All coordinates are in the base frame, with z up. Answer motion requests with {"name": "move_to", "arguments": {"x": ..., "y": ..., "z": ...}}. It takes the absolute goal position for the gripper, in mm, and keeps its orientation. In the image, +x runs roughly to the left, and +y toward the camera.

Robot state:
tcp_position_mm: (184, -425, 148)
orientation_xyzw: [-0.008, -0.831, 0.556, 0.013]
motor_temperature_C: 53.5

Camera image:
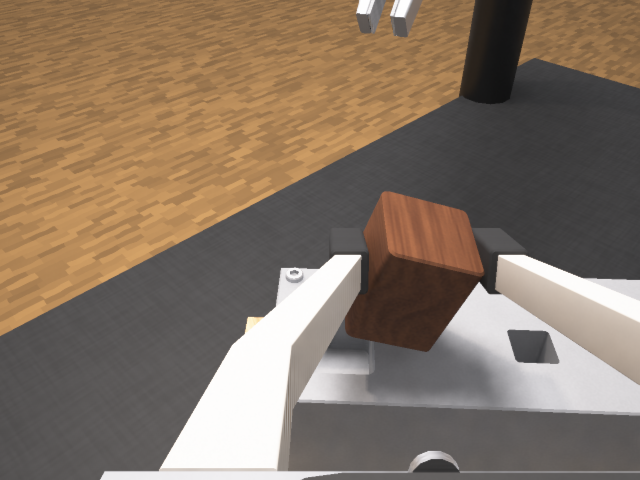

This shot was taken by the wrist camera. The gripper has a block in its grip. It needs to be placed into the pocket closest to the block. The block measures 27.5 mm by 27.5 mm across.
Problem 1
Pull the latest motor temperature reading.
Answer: 53.5 C

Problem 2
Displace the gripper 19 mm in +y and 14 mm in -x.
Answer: {"name": "move_to", "arguments": {"x": 170, "y": -406, "z": 148}}
